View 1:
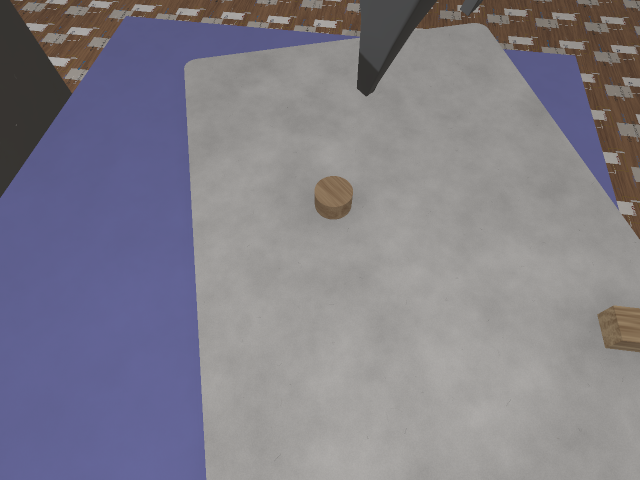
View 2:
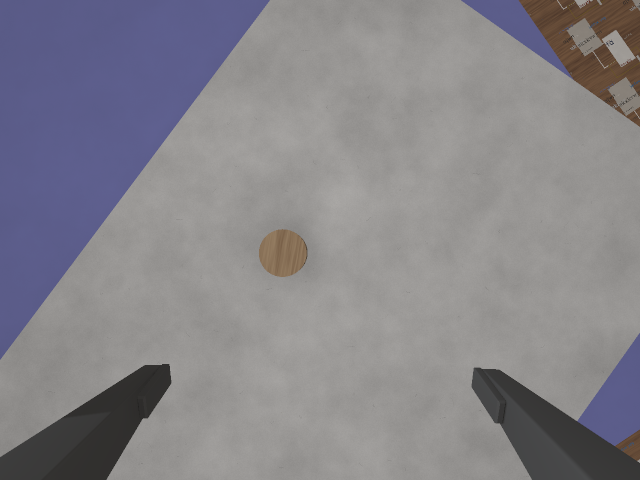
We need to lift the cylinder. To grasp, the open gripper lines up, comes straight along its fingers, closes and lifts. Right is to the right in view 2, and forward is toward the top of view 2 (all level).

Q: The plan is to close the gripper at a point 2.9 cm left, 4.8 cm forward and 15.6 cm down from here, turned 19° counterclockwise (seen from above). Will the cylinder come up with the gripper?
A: Yes
